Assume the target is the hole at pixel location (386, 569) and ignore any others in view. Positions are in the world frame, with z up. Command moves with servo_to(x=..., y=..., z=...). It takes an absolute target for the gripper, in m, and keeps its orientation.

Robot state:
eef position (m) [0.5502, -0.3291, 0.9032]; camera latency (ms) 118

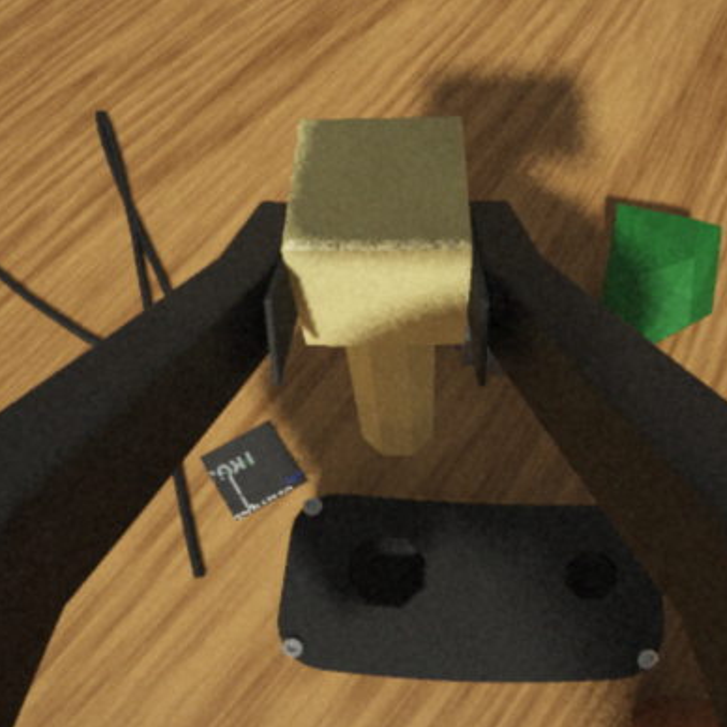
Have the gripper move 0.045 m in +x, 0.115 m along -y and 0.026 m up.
servo_to(x=0.5952, y=-0.4441, z=0.9292)
